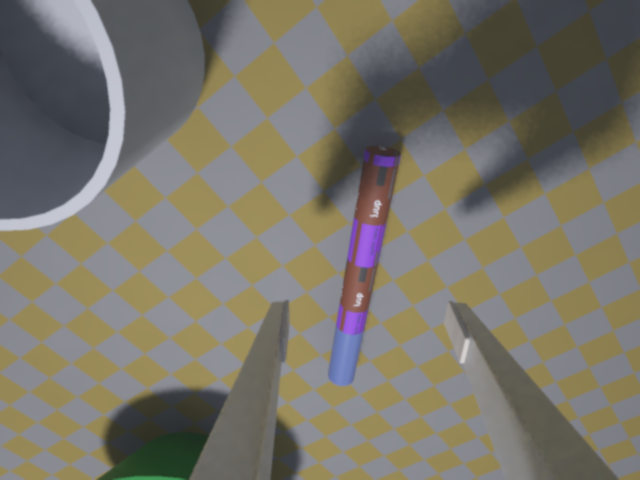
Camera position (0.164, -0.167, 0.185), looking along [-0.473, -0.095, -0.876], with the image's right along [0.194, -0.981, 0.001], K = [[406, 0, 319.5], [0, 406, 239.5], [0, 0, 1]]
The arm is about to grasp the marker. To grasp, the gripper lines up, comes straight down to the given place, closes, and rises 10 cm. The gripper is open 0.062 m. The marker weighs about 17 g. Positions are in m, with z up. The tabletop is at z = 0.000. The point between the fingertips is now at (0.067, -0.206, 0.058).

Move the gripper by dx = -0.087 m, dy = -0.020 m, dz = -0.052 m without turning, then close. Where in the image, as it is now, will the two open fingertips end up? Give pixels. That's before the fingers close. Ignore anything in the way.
(304, 372) and (405, 372)

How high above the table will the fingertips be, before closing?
0.005 m

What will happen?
It's held firmly, and lifts cleanly.

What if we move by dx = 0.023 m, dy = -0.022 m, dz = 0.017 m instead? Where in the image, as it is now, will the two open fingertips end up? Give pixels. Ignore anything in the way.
(362, 300) and (545, 301)

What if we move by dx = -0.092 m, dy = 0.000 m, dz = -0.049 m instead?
(270, 376) and (372, 376)

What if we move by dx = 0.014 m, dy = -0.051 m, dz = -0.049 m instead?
(402, 242) and (527, 243)

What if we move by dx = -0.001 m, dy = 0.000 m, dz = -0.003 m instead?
(289, 307) and (442, 308)

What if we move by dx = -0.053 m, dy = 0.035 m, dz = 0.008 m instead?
(189, 406) and (332, 406)

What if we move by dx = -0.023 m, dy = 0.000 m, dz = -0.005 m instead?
(281, 345) and (424, 345)
